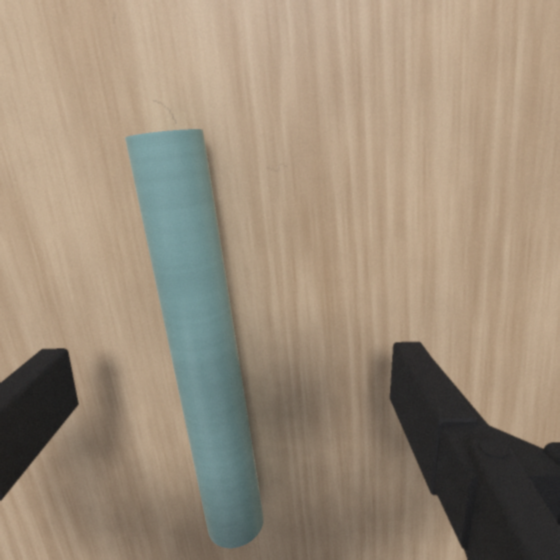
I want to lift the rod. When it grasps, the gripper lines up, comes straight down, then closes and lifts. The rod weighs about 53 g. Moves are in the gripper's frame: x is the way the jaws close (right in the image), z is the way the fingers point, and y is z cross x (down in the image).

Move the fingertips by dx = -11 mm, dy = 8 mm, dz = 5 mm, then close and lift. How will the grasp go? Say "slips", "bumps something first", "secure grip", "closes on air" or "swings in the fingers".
closes on air

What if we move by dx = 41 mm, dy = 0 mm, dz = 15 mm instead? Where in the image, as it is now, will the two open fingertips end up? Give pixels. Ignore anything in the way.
[219, 350] and [504, 345]

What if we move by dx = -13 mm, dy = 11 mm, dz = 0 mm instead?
[39, 409] and [346, 404]
